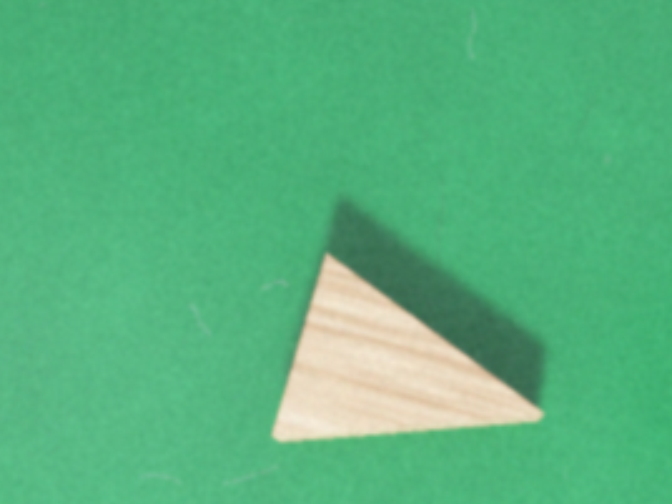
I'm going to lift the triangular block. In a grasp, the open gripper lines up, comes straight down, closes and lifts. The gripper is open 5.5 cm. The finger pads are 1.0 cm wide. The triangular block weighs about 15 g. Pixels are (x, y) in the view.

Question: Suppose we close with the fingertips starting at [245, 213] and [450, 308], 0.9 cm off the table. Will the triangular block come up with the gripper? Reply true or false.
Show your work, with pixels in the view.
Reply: Way in: clear.
The fingers overlap it by 0.9 cm from their tips.
They only catch its edge, so the first finger pushes it aside.
Answer: false
